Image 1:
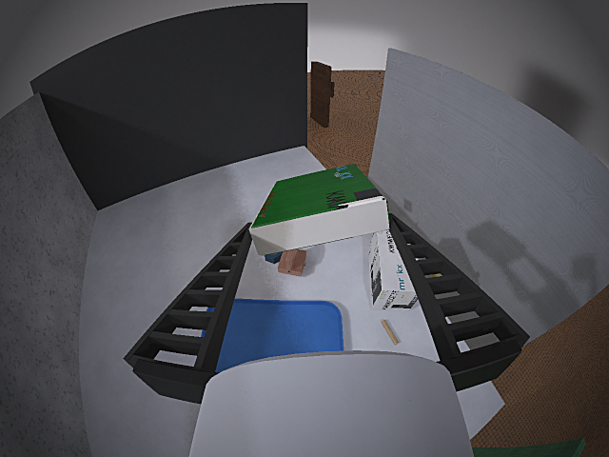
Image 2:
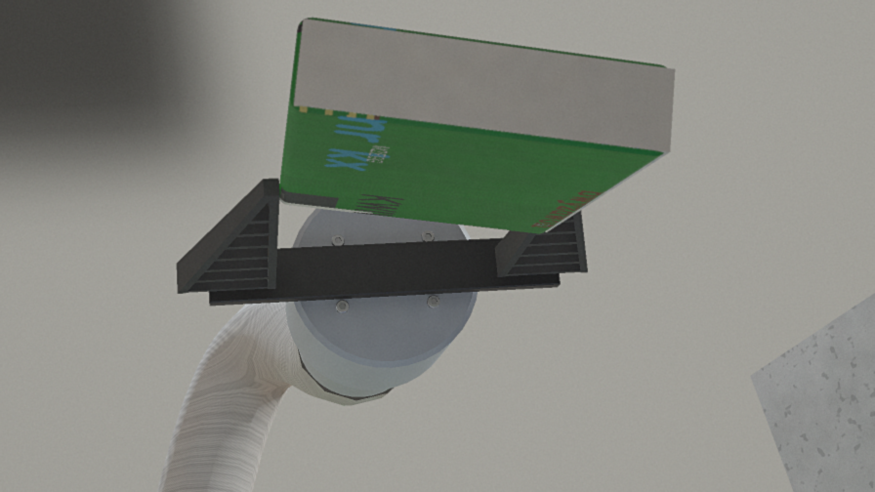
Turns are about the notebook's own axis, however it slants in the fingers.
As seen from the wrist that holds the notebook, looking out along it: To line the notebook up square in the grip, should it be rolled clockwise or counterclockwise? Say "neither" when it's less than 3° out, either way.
Clockwise
